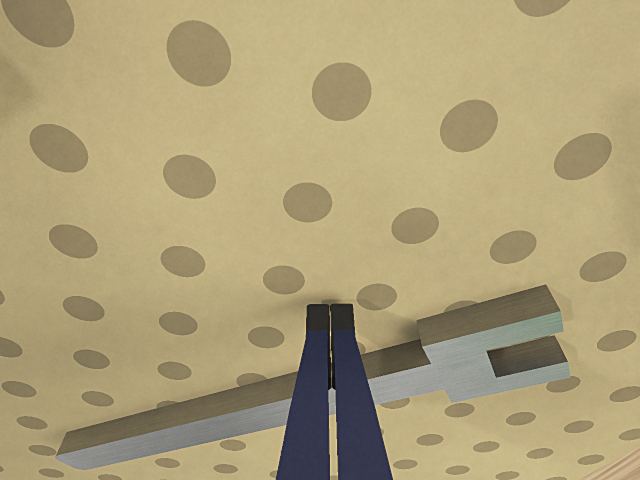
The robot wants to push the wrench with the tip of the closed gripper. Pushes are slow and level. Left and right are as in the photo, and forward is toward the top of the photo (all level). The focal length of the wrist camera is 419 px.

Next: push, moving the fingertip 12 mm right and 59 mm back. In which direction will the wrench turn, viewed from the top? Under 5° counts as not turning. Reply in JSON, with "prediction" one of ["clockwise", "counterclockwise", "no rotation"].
{"prediction": "clockwise"}

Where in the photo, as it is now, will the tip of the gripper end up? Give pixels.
(356, 400)

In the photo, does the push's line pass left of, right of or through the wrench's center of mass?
Right of it

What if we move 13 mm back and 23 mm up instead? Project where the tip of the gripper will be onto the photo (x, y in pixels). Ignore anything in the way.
(330, 395)

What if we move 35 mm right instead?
(435, 310)
